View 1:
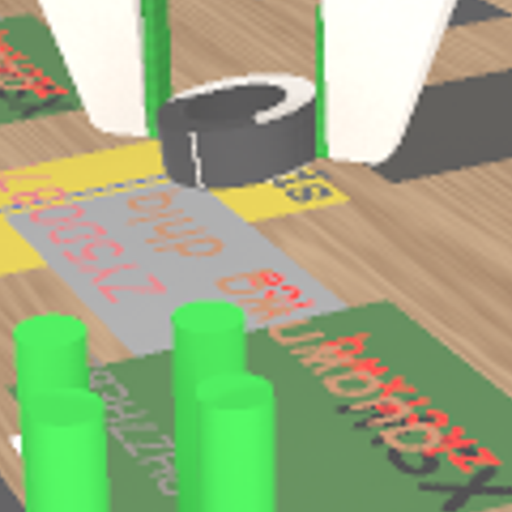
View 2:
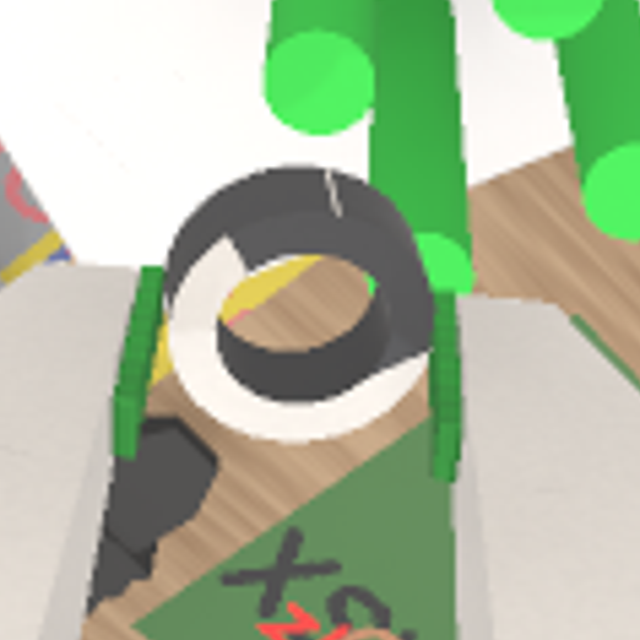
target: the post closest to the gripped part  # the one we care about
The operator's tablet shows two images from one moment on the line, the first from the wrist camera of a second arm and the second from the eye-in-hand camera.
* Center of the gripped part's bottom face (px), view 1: (243, 159)
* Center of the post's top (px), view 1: (234, 391)
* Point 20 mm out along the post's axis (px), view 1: (232, 237)
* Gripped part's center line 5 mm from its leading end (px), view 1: (237, 117)
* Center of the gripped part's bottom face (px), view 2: (293, 279)
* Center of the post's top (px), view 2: (318, 84)
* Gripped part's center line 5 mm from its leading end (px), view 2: (301, 316)
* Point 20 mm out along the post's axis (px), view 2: (310, 198)
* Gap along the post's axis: 29.0 mm
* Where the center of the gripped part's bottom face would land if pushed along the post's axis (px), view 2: (308, 102)
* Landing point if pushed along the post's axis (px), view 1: (245, 385)
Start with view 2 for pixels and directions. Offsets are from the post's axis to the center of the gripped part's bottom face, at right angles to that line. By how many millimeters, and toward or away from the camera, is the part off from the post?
1.7 mm away from the camera.
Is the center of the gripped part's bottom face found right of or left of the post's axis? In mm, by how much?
0.8 mm left
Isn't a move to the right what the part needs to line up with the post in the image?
Yes
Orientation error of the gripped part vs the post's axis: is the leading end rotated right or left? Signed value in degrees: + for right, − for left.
-8
